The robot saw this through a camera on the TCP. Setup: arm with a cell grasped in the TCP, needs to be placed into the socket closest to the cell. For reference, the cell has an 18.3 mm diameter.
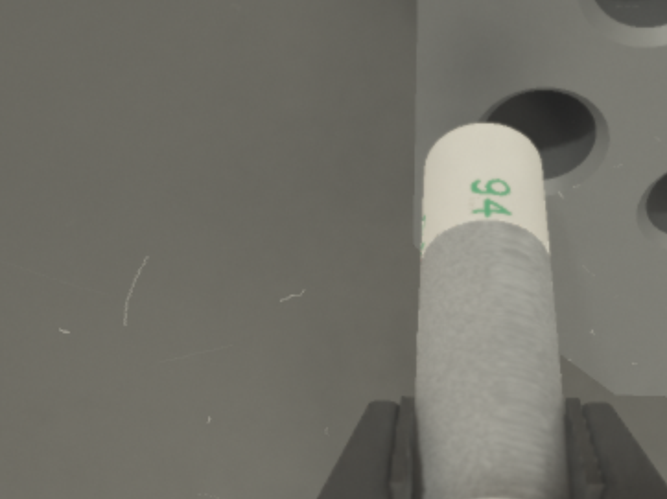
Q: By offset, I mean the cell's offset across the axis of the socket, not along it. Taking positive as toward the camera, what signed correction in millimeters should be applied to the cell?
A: -7 mm
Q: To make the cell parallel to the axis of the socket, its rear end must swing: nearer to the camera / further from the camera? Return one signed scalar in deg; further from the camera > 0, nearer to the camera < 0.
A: 3.6
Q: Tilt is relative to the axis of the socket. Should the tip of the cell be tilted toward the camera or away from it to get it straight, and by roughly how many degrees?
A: Toward the camera, 3.6°
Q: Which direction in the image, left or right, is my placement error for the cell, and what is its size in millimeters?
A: Left, 9 mm
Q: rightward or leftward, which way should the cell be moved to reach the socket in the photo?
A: rightward
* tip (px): (483, 171)
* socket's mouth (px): (539, 145)
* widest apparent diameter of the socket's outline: 116 px
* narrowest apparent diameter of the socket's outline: 90 px
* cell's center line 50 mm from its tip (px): (489, 432)
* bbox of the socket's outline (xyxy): [482, 97, 597, 188]
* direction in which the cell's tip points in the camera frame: [0.01, -0.78, 0.63]
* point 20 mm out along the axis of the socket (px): (546, 230)
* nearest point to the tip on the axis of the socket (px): (543, 197)
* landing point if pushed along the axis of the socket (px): (481, 118)
